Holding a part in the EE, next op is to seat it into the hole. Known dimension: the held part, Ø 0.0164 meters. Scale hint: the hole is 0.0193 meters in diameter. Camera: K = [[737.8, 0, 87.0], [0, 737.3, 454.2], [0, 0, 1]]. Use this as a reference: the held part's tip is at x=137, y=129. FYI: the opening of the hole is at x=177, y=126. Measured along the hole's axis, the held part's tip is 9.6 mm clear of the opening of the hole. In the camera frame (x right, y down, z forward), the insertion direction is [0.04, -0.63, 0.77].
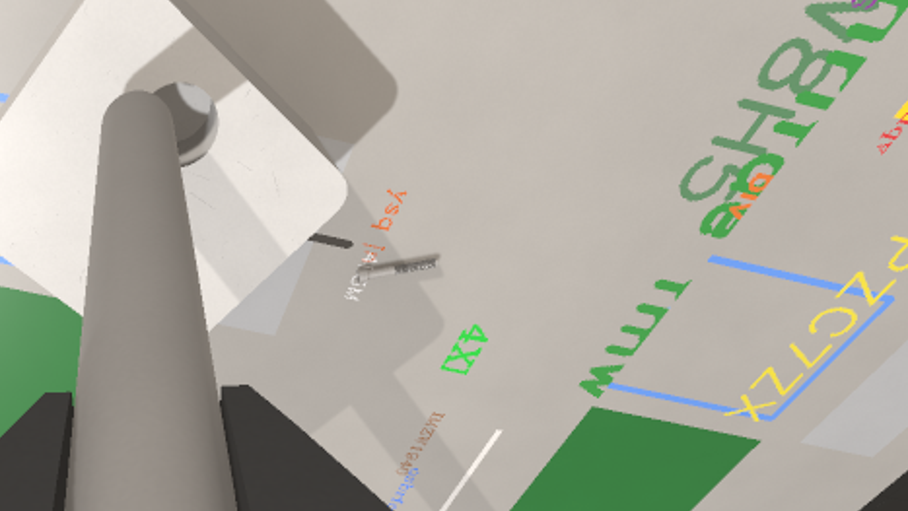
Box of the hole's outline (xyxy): [137, 82, 218, 167]
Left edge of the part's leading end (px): x=101, y=135
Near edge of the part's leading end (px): x=132, y=90
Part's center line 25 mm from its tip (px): x=138, y=165
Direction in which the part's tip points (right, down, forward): [0.04, -0.63, 0.77]
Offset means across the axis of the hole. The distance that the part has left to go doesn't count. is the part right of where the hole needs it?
no
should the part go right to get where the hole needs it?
yes
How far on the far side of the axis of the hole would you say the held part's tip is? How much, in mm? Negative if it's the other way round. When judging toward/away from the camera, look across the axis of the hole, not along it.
-3.5
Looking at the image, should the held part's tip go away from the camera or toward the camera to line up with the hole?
Away
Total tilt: 0°
